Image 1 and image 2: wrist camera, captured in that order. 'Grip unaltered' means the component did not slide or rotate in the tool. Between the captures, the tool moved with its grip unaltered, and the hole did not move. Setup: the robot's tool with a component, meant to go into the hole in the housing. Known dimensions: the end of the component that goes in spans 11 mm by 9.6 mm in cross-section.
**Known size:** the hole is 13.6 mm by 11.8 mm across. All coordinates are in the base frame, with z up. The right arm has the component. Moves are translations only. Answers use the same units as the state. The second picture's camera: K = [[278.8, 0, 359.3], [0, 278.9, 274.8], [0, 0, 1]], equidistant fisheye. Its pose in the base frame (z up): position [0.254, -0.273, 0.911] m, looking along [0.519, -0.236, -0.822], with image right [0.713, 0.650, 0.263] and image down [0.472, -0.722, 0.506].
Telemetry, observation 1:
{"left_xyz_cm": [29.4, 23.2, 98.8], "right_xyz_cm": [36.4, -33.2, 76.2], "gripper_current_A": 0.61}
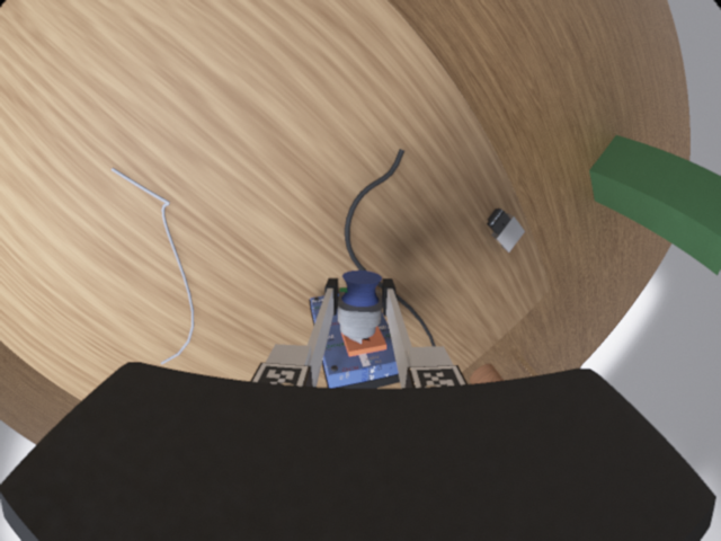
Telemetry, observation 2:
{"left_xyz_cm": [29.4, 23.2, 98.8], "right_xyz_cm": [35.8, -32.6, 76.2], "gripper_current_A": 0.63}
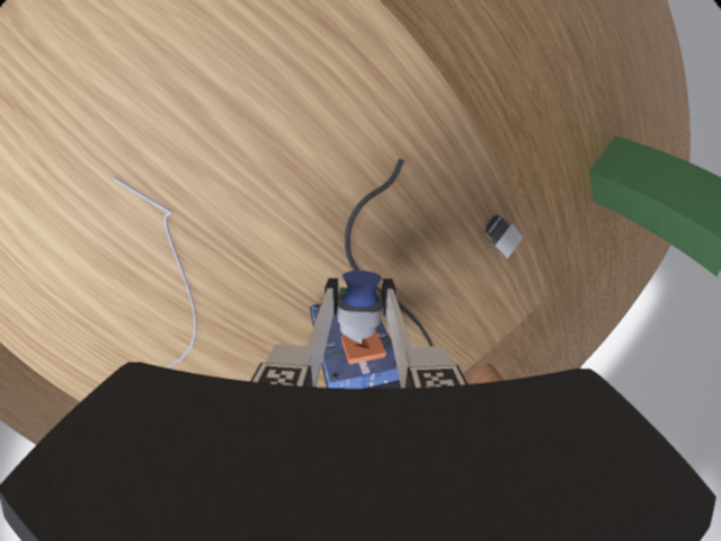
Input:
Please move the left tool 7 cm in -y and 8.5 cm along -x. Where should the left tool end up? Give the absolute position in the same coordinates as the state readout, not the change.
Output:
[20.9, 16.2, 98.8]
